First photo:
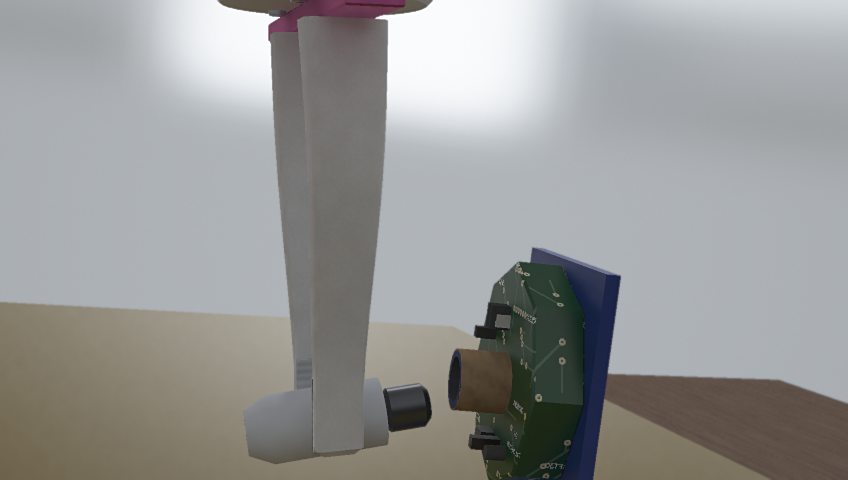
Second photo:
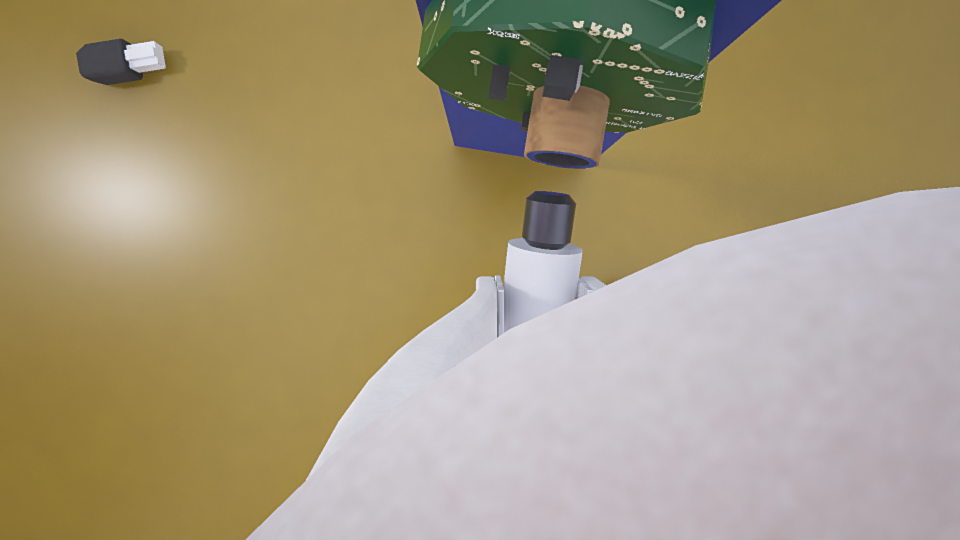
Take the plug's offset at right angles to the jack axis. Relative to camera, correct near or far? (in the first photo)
Near
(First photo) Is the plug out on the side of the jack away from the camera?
Yes
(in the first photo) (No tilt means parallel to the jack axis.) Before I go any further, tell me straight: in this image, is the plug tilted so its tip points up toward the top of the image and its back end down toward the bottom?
Yes
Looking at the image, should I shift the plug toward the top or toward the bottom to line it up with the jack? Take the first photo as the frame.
Shift it toward the top of the image.
